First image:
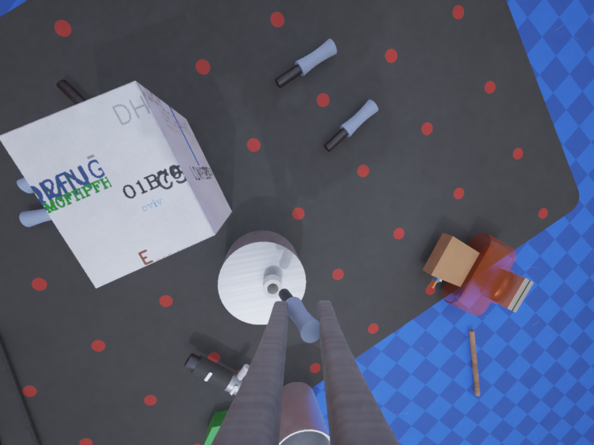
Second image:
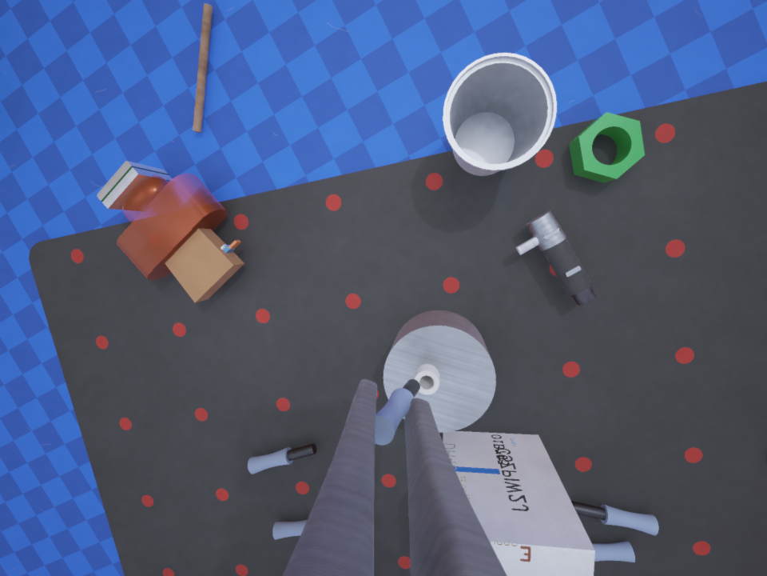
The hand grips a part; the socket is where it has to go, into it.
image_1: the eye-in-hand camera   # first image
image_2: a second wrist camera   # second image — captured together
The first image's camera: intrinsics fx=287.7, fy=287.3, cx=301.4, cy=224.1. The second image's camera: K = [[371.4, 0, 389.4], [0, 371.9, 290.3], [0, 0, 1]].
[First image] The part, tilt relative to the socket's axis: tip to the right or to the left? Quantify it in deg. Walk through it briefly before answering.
Tip at (283, 293)
30 mm back along its center line: (302, 318)
If it were straight, that would be at (289, 321)
The difference has a component of 12.9 px to the right
At about 2.27 px/mm, that's 12.9 / 2.27 = 5.7 mm
Its tail end leans asin(5.7 / 30) = 11° that way, so its tip points to the left
Answer: left, 11°
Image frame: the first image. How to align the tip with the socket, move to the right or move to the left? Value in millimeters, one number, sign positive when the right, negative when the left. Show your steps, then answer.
Tip at (283, 293), socket at (272, 289)
Gap along the axis ≈ 8.0 mm
Pushed straight in, it lands at (282, 287)
Its miss has a component of 9.8 px to the right
Scale that way ≈ 1.78 px/mm
Offset = 9.8 / 1.78 = 5.5 mm
Answer: -5.5
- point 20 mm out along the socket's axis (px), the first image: (274, 304)
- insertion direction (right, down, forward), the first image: [-0.15, -0.17, 0.97]
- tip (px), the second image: (413, 385)
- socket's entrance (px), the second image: (426, 382)
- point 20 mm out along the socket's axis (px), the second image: (424, 403)
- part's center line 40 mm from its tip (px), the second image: (381, 427)
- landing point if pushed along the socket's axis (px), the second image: (414, 378)
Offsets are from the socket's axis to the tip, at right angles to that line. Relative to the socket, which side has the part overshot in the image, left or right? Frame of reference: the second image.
Left
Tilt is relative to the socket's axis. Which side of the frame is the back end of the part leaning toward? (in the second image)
Left
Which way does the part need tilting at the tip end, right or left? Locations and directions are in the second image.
Left
